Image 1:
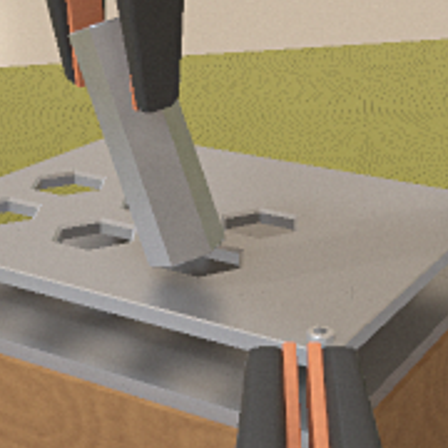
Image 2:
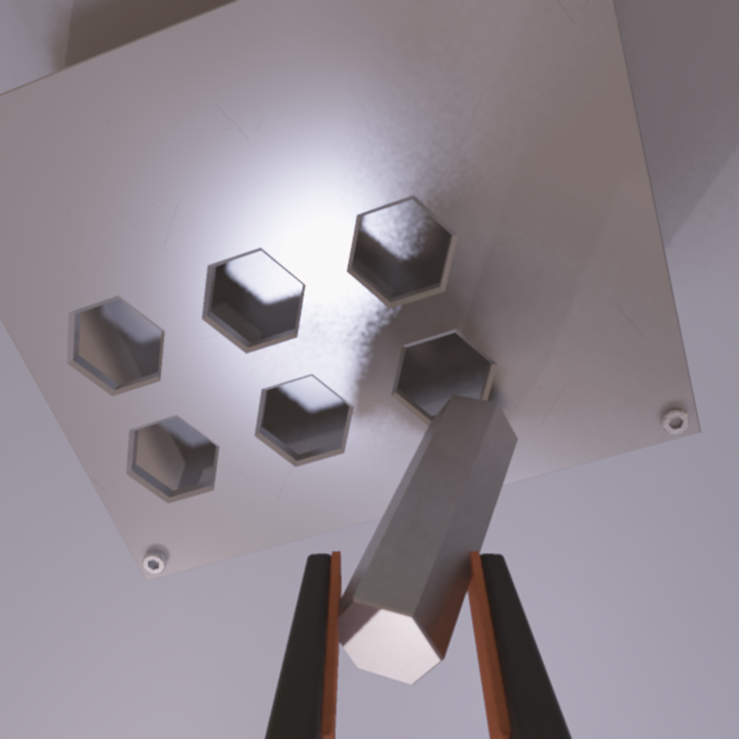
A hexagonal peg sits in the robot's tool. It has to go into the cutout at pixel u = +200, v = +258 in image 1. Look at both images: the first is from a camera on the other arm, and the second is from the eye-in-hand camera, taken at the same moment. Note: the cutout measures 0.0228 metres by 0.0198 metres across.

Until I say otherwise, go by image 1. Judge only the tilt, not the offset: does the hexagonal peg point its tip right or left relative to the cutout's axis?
Right
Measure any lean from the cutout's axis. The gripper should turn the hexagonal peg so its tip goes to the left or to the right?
So the tip goes to the left.
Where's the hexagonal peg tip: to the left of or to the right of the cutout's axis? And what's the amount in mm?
Left, 3 mm
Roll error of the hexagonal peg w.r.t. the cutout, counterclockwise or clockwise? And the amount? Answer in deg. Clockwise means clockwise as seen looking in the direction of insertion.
Clockwise, 19°
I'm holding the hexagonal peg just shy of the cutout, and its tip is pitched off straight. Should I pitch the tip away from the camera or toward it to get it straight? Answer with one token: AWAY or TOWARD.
AWAY
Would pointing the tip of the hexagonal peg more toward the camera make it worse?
Yes
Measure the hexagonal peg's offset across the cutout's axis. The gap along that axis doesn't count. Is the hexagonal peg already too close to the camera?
Yes
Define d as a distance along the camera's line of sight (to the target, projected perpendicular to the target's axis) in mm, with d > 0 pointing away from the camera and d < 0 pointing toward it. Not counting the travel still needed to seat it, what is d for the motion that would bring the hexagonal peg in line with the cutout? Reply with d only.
11
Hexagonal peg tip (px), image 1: x=188, y=253
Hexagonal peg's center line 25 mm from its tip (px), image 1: x=155, y=158
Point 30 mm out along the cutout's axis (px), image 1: x=201, y=145
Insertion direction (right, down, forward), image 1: [-0.01, 0.98, 0.21]
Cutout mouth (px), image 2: x=443, y=380
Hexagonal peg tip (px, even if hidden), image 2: x=474, y=429
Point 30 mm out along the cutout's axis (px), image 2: x=451, y=443
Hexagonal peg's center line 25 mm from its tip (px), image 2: x=443, y=501
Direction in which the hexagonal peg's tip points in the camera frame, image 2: [0.35, -0.51, 0.79]
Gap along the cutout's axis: 6 mm
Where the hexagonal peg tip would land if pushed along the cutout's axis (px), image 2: x=471, y=417
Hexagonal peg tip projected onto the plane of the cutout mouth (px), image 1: x=188, y=275
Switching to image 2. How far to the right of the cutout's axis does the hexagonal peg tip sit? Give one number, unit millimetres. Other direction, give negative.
5
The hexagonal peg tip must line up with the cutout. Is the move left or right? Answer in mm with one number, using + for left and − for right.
5
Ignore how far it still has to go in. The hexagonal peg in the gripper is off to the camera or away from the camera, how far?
Away from the camera, 11 mm.
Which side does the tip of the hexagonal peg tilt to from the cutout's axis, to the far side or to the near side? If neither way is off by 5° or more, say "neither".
Near side
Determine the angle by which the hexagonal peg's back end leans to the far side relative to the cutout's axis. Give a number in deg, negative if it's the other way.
6
